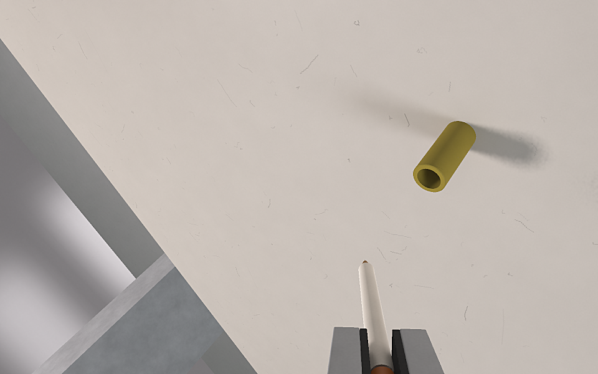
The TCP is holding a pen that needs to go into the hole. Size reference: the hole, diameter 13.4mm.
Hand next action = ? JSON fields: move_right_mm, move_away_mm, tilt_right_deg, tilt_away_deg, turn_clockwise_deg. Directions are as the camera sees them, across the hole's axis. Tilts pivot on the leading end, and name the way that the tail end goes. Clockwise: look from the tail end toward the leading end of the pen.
{"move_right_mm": 2.3, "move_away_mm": -13.2, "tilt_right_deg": -12, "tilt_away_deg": 45, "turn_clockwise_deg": 0}
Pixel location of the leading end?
(364, 260)
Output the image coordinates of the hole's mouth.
(428, 178)
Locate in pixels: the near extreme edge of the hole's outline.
(434, 171)
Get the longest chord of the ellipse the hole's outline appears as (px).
25 px
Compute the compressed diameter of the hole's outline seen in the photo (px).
18 px
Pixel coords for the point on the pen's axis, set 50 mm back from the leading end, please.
(370, 300)
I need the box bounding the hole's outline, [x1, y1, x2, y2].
[417, 168, 440, 188]
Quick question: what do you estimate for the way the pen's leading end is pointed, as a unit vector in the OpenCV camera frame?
[0.10, -0.14, 0.98]
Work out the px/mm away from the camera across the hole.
1.3
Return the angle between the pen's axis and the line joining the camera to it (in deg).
18 degrees
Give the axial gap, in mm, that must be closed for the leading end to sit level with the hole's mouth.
58 mm
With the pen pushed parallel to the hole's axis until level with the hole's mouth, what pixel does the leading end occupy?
(415, 190)
